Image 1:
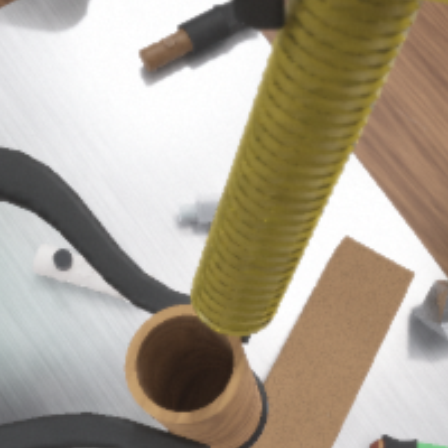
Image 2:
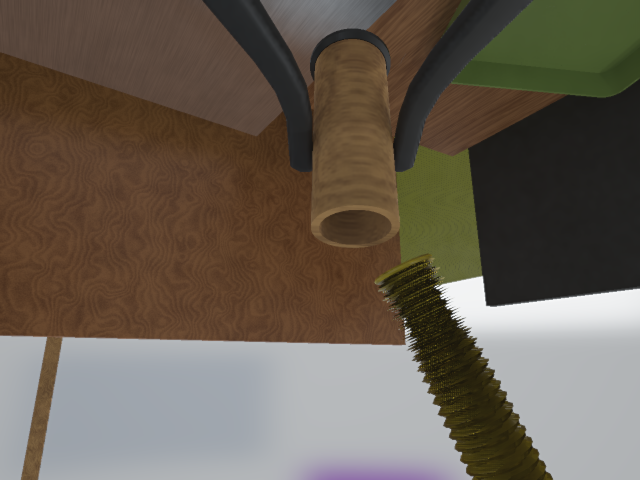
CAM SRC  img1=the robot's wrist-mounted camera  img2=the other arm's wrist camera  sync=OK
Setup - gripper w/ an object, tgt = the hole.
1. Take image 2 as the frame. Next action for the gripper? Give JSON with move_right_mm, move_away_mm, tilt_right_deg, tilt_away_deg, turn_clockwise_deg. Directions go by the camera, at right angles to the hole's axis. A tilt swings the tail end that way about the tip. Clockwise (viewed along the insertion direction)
{"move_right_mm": -10.8, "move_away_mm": -7.4, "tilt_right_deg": -23, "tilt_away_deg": -14, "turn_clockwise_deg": 0}
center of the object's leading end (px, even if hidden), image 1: (233, 300)
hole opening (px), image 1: (184, 362)
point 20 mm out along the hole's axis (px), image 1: (168, 338)
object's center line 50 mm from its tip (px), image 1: (316, 93)
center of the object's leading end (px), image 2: (402, 267)
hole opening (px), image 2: (355, 228)
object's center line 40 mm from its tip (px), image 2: (485, 429)
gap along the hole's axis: 7.6 mm
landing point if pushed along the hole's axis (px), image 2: (399, 239)
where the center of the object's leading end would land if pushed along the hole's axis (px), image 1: (237, 311)
